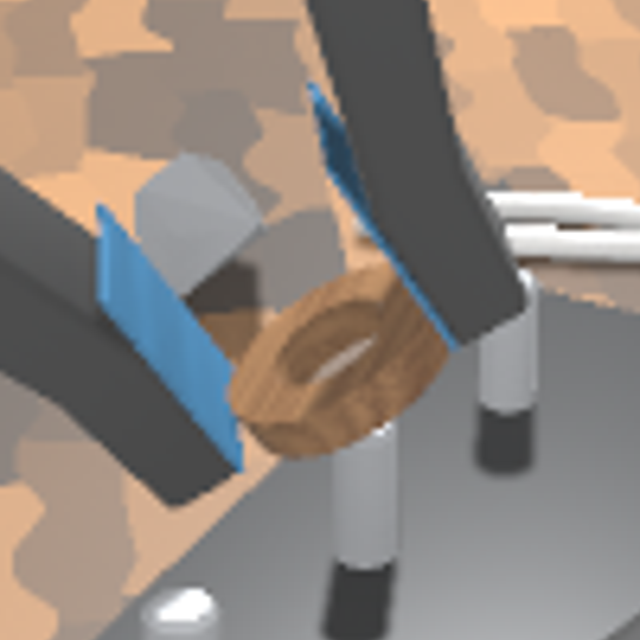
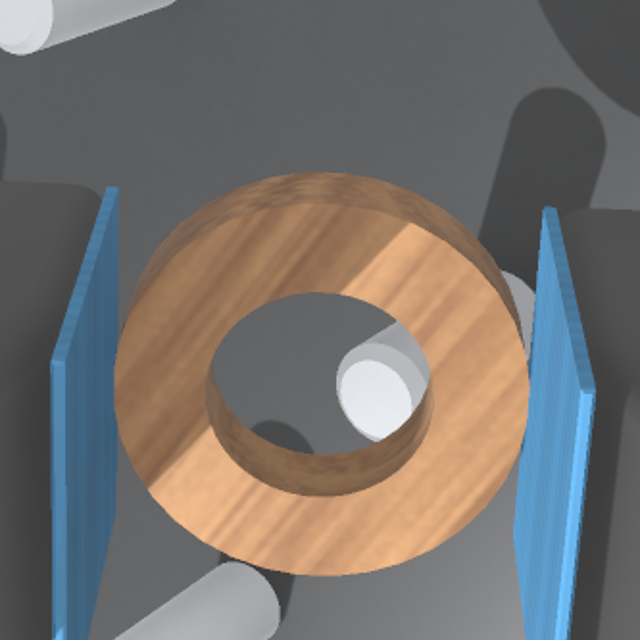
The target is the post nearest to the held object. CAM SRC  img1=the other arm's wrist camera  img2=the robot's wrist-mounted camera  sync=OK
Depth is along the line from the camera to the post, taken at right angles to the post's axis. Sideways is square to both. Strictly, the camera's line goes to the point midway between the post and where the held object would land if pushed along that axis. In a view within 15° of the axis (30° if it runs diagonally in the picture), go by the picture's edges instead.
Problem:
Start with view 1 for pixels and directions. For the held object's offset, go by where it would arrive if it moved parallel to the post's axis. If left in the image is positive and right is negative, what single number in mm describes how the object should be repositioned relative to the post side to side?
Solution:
-0.9 mm

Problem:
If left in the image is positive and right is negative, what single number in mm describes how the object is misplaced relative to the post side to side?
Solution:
+0.9 mm

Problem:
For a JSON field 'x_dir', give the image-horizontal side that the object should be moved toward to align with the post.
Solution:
right

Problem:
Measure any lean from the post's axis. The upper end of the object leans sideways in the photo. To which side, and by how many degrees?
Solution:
Left, 31°

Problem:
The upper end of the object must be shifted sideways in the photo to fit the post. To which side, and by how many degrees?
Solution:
Right, 31°

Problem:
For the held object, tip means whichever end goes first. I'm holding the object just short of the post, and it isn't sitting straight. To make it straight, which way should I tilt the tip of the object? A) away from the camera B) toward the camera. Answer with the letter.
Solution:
B

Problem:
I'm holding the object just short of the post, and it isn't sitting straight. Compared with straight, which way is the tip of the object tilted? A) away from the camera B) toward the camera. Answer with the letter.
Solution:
A

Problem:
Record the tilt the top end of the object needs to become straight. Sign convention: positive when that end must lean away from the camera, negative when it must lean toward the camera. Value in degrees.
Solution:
3°

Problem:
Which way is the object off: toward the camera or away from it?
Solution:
Toward the camera, 7.5 mm.

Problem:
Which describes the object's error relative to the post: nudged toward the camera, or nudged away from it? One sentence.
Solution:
It's nudged toward the camera.
